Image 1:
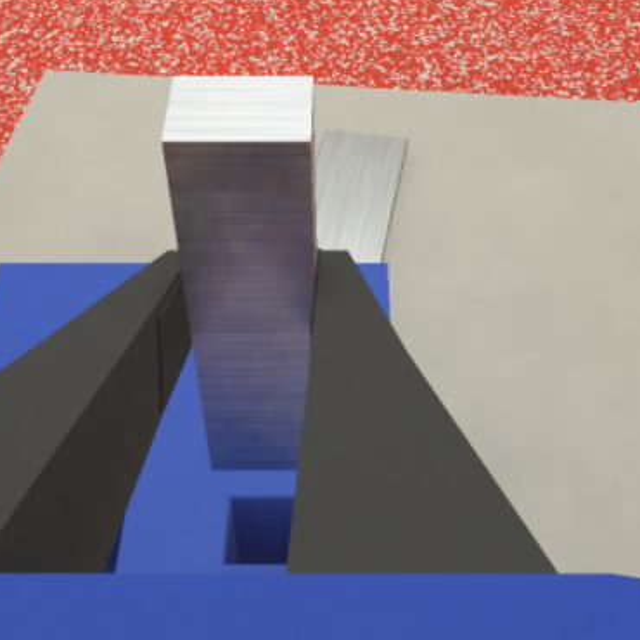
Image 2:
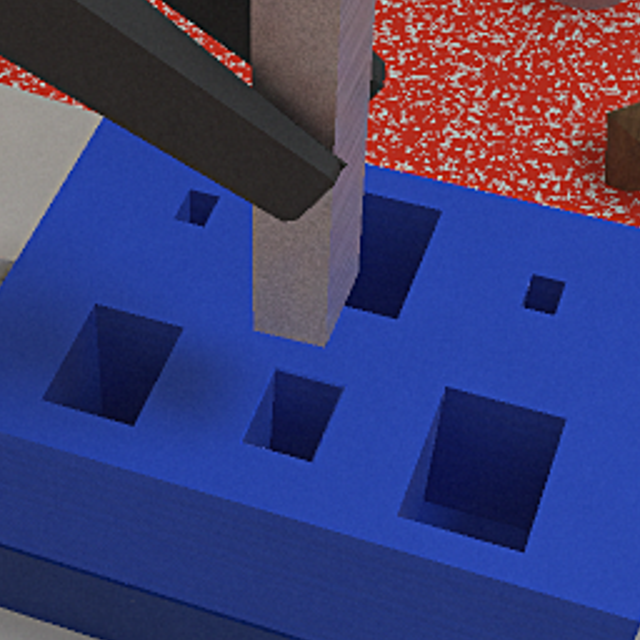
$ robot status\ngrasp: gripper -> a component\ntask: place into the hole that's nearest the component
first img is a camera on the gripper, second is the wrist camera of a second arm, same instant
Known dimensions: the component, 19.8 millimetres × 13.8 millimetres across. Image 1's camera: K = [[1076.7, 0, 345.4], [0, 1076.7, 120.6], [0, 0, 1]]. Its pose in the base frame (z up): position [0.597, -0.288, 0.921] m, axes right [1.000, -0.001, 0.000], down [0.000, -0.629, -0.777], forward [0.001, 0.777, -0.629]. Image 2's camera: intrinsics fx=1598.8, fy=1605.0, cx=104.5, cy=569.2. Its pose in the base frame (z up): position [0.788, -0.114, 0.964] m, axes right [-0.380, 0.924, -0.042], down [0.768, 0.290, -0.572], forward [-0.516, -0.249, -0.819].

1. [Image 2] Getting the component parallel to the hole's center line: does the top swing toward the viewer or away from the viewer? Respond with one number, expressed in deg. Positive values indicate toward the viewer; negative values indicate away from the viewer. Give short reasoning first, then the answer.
If it were straight, the component would be seen about 44° from end-on
It's seen about 45° from end-on
Its top leans 45 - 44 = 1° away from the viewer, so its leading end points toward the viewer
So: 1
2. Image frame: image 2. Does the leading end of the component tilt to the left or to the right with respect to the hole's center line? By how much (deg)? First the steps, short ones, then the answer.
Leading end at (306,301)
50 mm back along its center line: (312,76)
If it were straight, that would be at (325,79)
The difference has a component of 12.6 px to the left
At about 6.29 px/mm, that's 12.6 / 6.29 = 2.0 mm
Its top leans asin(2.0 / 50) = 2° that way, so its leading end points to the right
So: right, 2°
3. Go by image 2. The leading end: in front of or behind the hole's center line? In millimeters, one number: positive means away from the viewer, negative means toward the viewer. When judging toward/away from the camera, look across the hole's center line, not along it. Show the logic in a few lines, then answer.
Image 2: leading end at (306,301), hole at (293,413)
Image 1: leading end at (267,437), hole at (277,529)
Let g be the gap along the axis, d the offset away from image 2's camera, and s the offset to the right in image 2
s ≈ 0.7 mm
In image 2 it looks 20.6 mm out along the axis: 0.65 g + 0.76 d = 20.6
In image 1 it looks -0.6 mm across the axis (right is positive): -0.99 d - 0.14 s = -0.6
Solving: g = 31.1 mm, d = 0.5 mm
So: 0.5
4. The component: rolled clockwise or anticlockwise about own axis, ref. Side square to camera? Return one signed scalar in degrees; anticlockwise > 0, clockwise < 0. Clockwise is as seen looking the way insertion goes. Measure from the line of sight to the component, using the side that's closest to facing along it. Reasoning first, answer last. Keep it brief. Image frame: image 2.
Across its leading end, its midline runs from (270,293) to (341,309)
Square to the camera, that would run from (268,301) to (343,302)
So it's rolled about 17° clockwise
So: -17
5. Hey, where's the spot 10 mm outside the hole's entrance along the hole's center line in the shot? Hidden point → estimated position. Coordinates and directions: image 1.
(275,502)
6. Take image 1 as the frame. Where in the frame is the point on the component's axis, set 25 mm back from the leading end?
(260,356)
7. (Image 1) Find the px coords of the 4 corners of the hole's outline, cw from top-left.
(230,497), (327,497), (327,563), (224,563)
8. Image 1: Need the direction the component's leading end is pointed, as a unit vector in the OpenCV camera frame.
[0.00, 0.75, 0.66]
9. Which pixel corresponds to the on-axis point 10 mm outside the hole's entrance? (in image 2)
(295,379)
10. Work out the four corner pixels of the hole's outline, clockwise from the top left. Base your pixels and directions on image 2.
(275,367), (343,386), (311,460), (241,440)
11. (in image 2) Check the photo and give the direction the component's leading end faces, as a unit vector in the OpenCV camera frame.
[0.08, 0.58, 0.81]
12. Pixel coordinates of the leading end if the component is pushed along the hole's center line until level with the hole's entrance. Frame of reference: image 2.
(296,411)
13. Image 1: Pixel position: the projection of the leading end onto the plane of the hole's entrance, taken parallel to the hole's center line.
(274,527)
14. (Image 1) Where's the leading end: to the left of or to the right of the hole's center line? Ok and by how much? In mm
left, 0.6 mm
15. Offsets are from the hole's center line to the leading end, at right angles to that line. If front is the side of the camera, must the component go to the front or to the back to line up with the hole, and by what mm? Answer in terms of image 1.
To the front, 0.6 mm.
